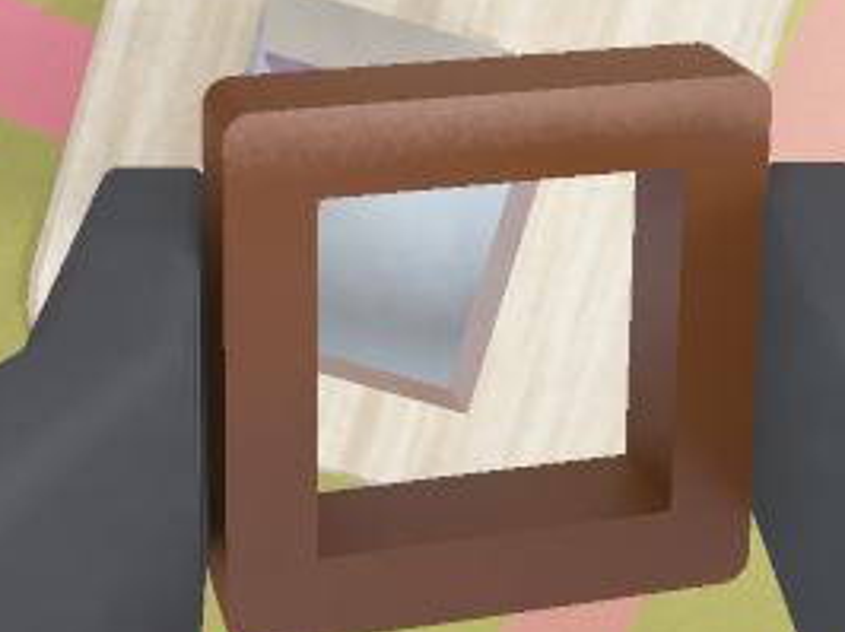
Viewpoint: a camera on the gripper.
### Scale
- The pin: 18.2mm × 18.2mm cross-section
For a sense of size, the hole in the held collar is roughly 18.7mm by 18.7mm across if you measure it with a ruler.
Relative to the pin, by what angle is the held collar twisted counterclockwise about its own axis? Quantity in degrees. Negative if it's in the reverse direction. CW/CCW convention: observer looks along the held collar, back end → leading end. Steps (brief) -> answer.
Across its leading end, its midline runs from x=203, y=338 to x=709, y=285
Matched to the pin, that would run from x=213, y=264 to x=696, y=354
So it's rolled about 17° counterclockwise
Answer: 17
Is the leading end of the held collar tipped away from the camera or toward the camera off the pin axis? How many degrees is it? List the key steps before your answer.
Leading end at x=464, y=311
10 mm back along its center line: x=530, y=402
If it were straight, that would be at x=481, y=388
The difference has a component of 23.3 px away from the camera
At about 20.34 px/mm, that's 23.3 / 20.34 = 1.1 mm
Its back end leans asin(1.1 / 10) = 6° that way, so its leading end points toward the camera
Answer: toward, 6°
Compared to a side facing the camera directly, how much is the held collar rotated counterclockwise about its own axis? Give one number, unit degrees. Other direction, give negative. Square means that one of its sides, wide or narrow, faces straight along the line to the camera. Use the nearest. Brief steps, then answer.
Across its leading end, its midline runs from x=203, y=338 to x=709, y=285
Square to the camera, that would run from x=250, y=473 to x=673, y=151
So it's rolled about 34° clockwise
Answer: -34
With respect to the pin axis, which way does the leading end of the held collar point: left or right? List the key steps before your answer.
Leading end at x=464, y=311
10 mm back along its center line: x=530, y=402
If it were straight, that would be at x=481, y=388
The difference has a component of 46.7 px right
At about 21.19 px/mm, that's 46.7 / 21.19 = 2.2 mm
Its back end leans asin(2.2 / 10) = 13° that way, so its leading end points left
Answer: left
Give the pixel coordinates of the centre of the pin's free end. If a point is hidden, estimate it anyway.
x=366, y=245
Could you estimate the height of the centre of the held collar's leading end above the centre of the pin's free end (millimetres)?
11.3 mm
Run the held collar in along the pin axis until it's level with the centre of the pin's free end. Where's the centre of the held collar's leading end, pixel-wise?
x=448, y=240
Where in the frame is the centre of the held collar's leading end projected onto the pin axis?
x=372, y=316
